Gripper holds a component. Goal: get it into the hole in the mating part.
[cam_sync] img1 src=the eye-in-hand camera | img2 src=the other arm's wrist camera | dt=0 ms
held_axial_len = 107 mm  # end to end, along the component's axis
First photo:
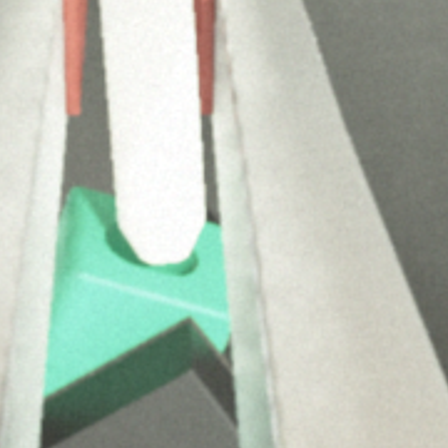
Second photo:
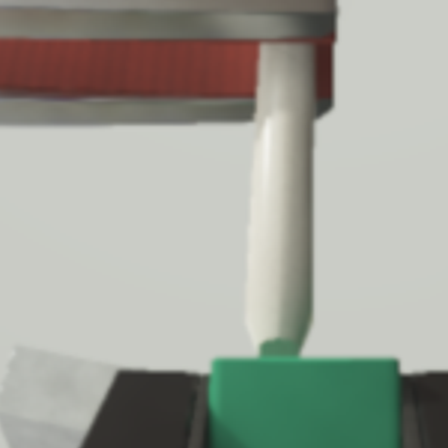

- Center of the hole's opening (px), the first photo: (151, 248)
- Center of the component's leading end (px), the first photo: (163, 251)
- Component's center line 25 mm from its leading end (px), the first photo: (148, 36)
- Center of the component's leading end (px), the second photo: (278, 352)
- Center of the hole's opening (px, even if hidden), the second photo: (305, 370)
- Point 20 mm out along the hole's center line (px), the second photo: (305, 170)
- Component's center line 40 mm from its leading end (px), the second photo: (287, 51)
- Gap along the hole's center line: 2 mm
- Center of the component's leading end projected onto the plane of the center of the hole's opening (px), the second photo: (278, 369)
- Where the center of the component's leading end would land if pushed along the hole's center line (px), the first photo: (158, 263)
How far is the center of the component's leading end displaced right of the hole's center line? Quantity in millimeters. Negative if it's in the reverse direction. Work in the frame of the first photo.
1
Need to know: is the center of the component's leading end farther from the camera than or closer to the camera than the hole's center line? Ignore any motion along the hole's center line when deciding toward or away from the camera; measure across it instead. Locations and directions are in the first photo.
Closer
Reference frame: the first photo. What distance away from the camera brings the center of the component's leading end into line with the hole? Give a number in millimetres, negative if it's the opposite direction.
2
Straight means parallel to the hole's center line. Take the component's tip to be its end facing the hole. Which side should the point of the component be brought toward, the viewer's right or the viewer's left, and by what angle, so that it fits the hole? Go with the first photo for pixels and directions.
The viewer's left, 21°
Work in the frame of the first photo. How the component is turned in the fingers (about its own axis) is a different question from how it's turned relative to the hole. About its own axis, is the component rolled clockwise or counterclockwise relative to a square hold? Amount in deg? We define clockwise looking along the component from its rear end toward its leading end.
0 degrees
